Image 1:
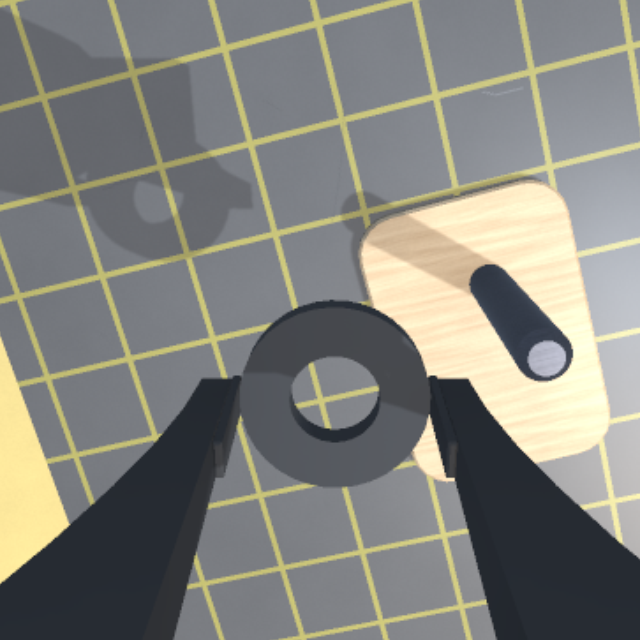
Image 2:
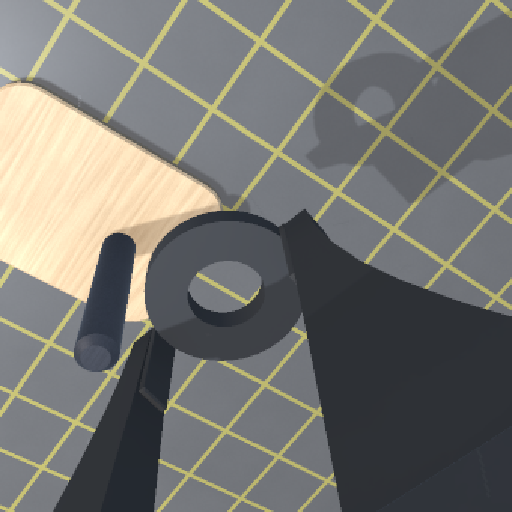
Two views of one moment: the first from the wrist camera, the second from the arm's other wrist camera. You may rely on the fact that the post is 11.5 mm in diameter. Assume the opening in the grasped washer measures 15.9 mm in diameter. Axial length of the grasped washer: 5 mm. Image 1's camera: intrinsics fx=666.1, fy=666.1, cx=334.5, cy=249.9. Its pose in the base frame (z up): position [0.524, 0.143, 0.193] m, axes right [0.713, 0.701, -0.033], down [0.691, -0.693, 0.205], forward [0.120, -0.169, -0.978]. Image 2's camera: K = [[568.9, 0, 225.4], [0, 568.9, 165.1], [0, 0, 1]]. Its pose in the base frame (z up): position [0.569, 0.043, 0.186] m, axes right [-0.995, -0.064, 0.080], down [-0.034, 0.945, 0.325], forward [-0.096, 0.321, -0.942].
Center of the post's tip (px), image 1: (546, 358)
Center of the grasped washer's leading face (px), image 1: (335, 388)
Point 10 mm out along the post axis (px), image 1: (562, 378)
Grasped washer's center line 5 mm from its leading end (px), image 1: (334, 399)
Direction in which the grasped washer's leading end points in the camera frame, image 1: [0.01, -0.18, 0.98]
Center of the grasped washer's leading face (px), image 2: (224, 280)
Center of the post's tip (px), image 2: (95, 358)
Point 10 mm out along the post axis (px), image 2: (89, 386)
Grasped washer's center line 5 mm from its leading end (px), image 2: (226, 294)
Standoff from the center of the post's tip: 13 mm
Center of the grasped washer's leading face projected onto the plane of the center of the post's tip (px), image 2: (220, 251)
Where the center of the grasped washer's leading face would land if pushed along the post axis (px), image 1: (337, 361)

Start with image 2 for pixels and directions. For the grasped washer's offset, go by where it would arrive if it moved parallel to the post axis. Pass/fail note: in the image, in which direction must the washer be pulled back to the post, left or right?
Left

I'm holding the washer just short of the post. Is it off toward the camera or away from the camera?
It's off toward the camera.

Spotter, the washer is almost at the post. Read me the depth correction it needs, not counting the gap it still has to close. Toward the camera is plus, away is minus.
-31 mm

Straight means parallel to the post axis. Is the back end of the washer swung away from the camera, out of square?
Yes
